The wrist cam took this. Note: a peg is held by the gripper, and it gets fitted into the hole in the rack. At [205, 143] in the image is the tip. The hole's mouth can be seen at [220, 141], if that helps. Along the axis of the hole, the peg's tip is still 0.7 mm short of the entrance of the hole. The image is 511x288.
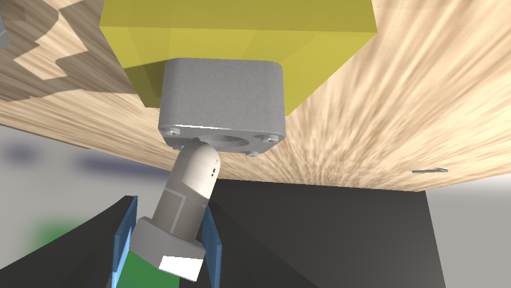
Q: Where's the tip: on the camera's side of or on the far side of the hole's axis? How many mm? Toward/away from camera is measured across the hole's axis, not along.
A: far side, 3 mm
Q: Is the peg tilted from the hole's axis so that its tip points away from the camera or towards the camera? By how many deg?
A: away, 3°
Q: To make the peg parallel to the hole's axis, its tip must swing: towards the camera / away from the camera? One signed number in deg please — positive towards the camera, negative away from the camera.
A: 3
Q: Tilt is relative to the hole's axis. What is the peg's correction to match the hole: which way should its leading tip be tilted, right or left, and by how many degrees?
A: Left, 17 degrees
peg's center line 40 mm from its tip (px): [166, 247]
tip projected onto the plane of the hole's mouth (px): [205, 141]
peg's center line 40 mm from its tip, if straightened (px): [199, 257]
